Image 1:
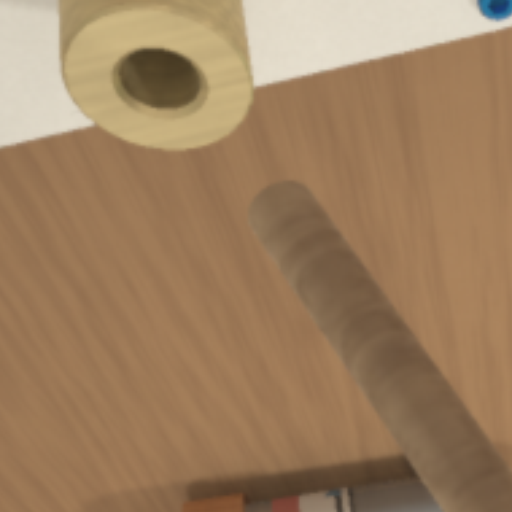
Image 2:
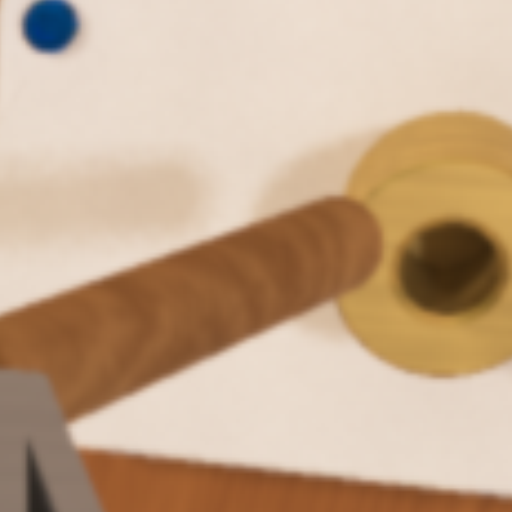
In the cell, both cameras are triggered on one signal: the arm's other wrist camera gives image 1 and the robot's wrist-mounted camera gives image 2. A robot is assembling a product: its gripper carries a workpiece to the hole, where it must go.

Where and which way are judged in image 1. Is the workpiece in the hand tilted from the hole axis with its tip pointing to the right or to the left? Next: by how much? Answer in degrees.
20 degrees left
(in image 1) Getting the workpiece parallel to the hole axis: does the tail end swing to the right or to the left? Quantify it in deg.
20 degrees left
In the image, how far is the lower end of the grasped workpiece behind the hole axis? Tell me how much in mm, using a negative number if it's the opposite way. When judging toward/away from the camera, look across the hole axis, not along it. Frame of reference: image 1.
2.3
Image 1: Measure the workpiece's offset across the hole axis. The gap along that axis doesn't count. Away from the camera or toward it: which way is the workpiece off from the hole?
away
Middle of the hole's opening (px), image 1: [161, 84]
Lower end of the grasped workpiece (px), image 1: [277, 204]
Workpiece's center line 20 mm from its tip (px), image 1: [369, 336]
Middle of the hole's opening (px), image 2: [449, 272]
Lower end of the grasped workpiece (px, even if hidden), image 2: [340, 243]
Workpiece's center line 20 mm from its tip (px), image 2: [224, 291]
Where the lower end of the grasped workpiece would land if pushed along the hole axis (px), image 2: [346, 198]
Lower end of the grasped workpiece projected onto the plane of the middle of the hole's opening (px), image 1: [263, 105]
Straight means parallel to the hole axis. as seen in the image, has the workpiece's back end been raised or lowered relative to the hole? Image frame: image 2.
it's been raised.
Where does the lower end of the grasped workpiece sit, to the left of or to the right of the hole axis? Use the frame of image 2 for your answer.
Left
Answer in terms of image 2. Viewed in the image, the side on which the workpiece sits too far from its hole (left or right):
Left
